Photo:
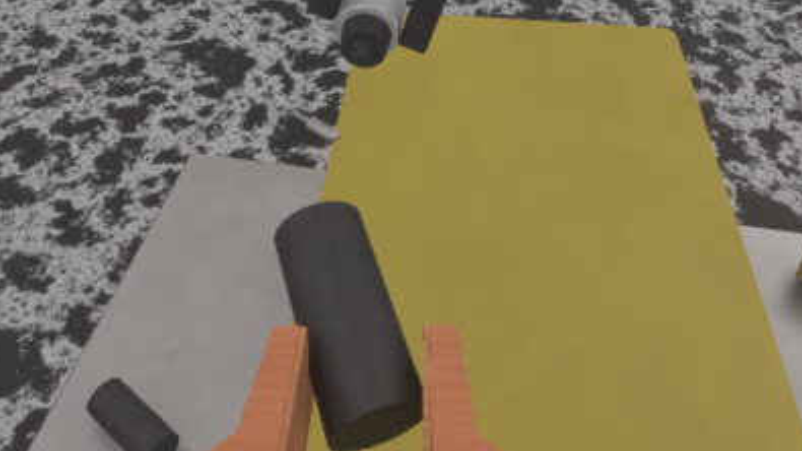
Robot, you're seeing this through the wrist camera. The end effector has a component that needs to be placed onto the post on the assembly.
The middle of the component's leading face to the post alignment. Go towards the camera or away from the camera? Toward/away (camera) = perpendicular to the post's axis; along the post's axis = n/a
Away
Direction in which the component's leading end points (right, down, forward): [-0.33, -0.68, 0.65]
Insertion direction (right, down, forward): [0.10, -0.65, 0.76]
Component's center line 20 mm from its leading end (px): (343,309)
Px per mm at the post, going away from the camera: 2.6
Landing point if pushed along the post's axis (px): (358,48)
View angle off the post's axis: 42 degrees

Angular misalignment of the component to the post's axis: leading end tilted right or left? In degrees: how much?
26 degrees left

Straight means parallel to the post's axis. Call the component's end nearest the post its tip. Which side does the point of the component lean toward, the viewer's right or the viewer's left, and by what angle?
The viewer's left, 26°
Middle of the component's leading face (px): (317,227)
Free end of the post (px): (360,61)

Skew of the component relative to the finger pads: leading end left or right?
Left
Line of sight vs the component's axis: 59 degrees
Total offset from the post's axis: 5 mm
